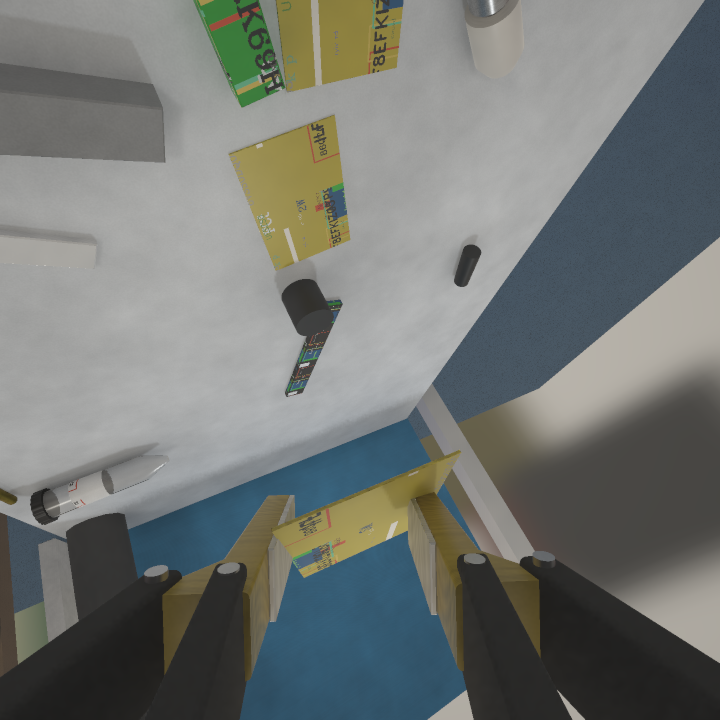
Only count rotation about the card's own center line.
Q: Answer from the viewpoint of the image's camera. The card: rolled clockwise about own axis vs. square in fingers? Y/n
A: No
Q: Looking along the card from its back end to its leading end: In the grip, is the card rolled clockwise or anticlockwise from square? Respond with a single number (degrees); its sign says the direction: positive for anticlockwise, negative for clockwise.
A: 20.8
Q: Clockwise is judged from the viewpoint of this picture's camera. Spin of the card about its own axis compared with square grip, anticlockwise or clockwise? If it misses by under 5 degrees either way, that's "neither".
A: Anticlockwise
